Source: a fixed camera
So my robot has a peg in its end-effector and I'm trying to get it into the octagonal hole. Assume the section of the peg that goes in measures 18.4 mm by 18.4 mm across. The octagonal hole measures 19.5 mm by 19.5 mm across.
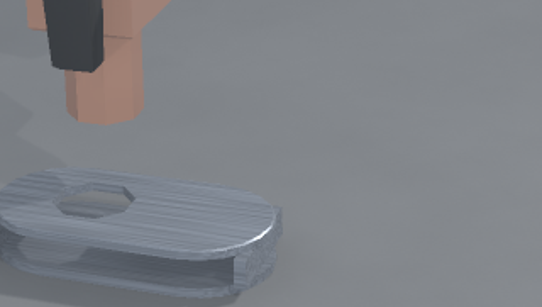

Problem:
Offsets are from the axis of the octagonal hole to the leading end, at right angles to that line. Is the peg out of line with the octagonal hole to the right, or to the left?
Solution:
right
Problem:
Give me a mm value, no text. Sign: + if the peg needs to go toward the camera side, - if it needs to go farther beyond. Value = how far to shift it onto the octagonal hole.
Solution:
18
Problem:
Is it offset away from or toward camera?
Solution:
Away
